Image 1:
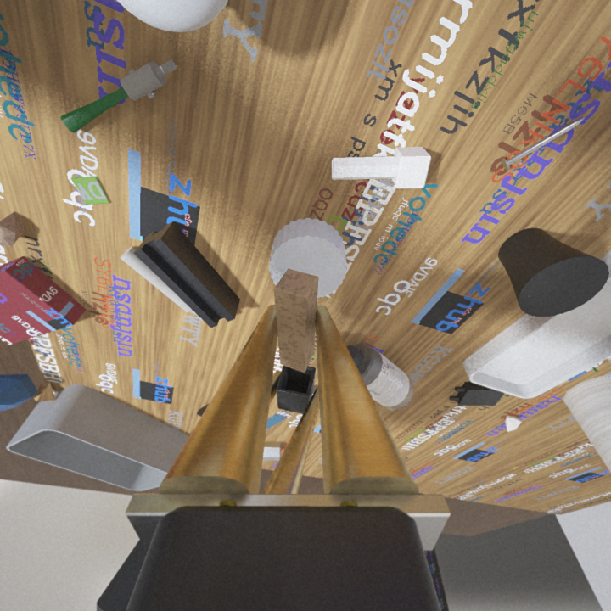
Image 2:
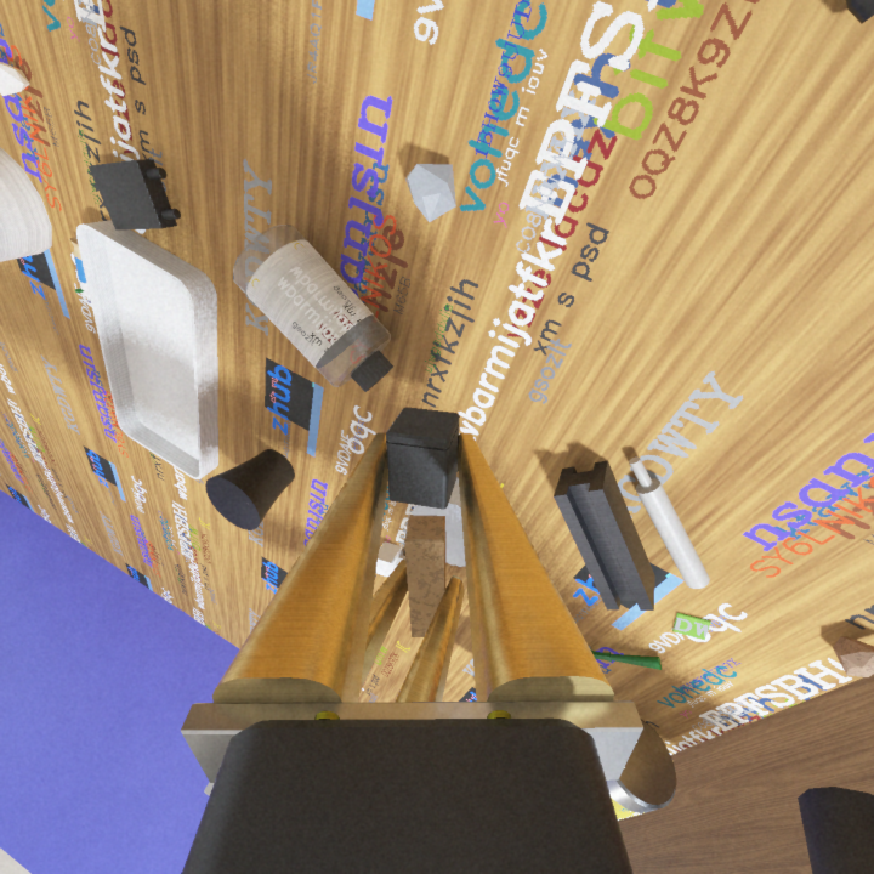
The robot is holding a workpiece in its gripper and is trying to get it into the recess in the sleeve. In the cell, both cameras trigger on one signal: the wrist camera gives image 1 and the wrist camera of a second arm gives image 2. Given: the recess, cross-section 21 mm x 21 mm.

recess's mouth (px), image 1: (296,378)
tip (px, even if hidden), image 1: (297,358)
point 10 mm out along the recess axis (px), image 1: (296,371)
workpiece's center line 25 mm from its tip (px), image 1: (297,337)
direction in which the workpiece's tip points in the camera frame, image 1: [-0.01, 0.69, 0.72]
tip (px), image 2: (425,526)
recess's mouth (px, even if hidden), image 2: (424,488)
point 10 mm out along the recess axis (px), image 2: (424,505)
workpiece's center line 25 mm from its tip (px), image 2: (427,562)
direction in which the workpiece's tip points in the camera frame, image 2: [-0.02, -0.86, -0.51]
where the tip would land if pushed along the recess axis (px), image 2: (425,485)
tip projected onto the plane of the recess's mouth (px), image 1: (297,375)

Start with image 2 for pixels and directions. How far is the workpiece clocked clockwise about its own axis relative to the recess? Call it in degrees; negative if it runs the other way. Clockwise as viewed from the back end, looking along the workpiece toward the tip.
10

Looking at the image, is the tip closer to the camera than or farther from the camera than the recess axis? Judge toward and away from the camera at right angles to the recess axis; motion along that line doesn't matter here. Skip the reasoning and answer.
farther

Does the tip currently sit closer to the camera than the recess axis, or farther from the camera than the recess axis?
farther

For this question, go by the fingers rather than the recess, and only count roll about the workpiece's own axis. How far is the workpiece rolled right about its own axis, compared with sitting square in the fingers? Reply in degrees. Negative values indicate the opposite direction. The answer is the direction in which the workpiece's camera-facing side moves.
22

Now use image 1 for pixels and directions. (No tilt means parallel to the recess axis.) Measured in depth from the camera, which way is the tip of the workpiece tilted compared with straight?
Toward the camera

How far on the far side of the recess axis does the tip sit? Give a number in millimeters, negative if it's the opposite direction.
2.1
